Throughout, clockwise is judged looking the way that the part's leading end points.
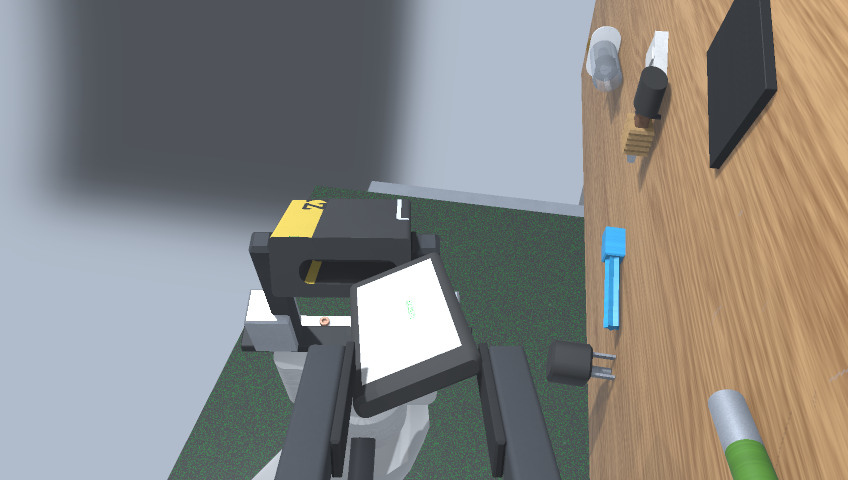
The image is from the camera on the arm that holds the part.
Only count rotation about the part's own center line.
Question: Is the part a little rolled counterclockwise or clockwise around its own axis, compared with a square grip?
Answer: Counterclockwise

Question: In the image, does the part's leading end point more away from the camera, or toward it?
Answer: Away

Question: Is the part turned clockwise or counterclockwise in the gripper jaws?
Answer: Counterclockwise
